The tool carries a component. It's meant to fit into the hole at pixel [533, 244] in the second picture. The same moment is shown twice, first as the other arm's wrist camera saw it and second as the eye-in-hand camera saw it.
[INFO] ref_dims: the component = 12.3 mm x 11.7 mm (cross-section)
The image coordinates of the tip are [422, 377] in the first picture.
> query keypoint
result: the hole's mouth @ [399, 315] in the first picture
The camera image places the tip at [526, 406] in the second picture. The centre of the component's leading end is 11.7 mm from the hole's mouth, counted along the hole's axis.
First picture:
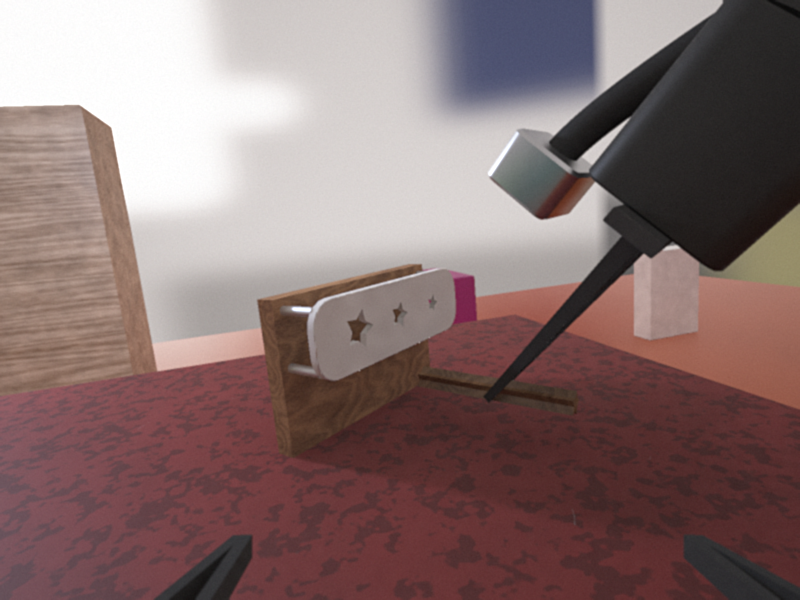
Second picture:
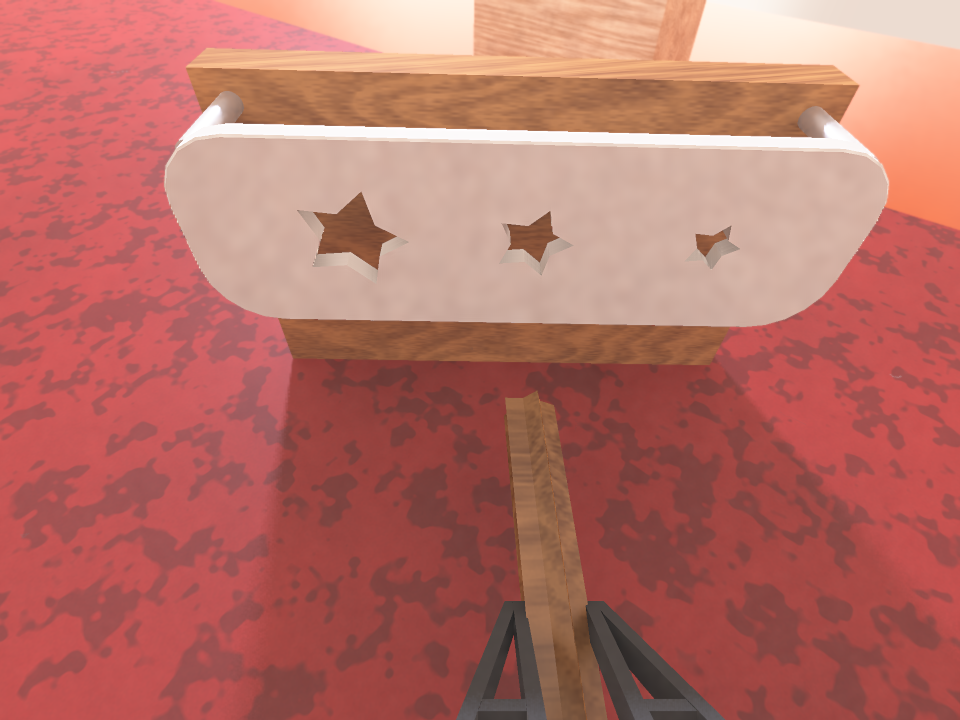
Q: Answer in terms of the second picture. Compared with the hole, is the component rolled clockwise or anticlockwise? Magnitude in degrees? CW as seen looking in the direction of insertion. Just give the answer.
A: Anticlockwise, 1°

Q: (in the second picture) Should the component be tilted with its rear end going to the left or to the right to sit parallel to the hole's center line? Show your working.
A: Tip at [526, 406]
50 mm back along its center line: [557, 645]
If it were straight, that would be at [544, 643]
The difference has a component of 12.5 px to the right
At about 5.88 px/mm, that's 12.5 / 5.88 = 2.1 mm
Its rear end leans asin(2.1 / 50) = 2° that way, so its tip points to the left
So: Left

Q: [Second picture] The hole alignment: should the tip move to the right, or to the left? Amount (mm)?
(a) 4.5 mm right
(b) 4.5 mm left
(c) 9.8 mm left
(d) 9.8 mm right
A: a

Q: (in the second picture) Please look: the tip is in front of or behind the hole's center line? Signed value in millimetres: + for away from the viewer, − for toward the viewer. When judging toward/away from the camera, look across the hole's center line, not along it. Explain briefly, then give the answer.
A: The second picture: tip at [526, 406], hole at [533, 244]
The first picture: tip at [422, 377], hole at [399, 315]
Let g be the gap along the axis, d the offset away from the second picture's camera, and s the offset to the right in the second picture
s ≈ -4.5 mm
In the second picture it looks 36.7 mm out along the axis: 0.58 g + 0.81 d + 0.03 s = 36.7
In the first picture it looks 35.6 mm across the axis (down is positive): 0.91 d - 0.4 s = 35.6
Solving: g = 11.6 mm, d = 37.1 mm
So: 37.1
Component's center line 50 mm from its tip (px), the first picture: [503, 391]
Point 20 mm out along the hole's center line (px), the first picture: [428, 316]
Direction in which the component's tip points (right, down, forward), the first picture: [-0.83, -0.07, 0.55]
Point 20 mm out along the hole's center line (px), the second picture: [541, 313]
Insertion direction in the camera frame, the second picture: [0.00, -0.74, 0.67]
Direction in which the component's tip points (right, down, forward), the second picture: [-0.05, -0.77, 0.64]
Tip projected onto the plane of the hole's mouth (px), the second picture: [523, 368]
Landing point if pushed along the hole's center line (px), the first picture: [406, 374]

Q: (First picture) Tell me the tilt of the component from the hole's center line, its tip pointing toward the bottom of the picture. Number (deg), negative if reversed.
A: -1
